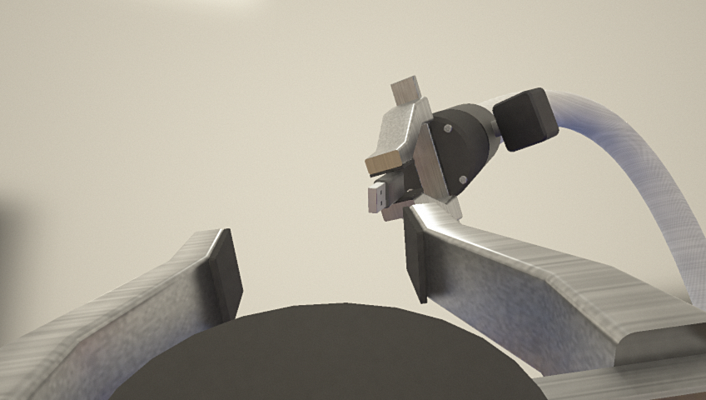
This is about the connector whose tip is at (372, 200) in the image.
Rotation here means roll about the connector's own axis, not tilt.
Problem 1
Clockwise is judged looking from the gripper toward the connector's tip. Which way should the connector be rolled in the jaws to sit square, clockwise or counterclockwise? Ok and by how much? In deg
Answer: 17° clockwise

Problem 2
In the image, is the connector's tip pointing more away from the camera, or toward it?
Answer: toward

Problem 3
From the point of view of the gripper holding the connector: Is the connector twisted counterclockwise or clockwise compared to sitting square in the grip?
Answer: counterclockwise
